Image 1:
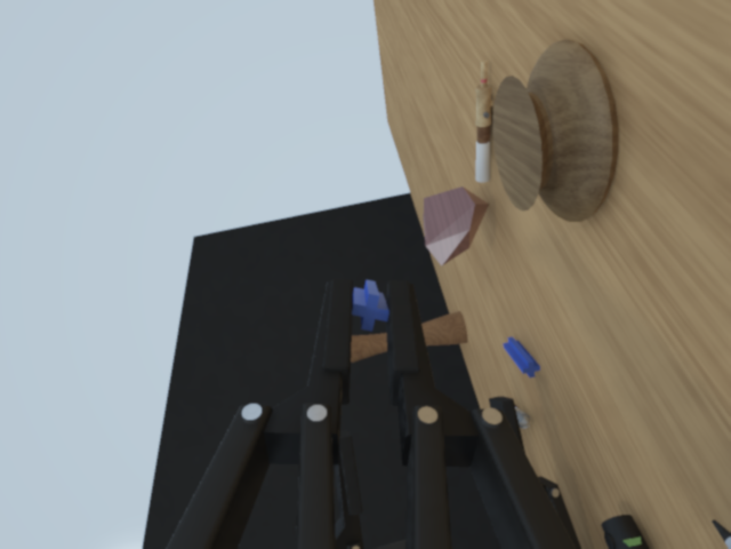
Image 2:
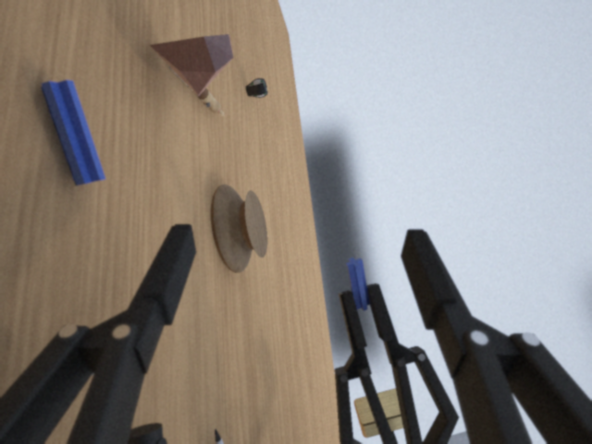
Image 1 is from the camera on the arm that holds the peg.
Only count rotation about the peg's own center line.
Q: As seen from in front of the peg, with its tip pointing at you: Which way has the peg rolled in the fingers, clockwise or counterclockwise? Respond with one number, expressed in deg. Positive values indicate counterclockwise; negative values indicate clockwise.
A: 10
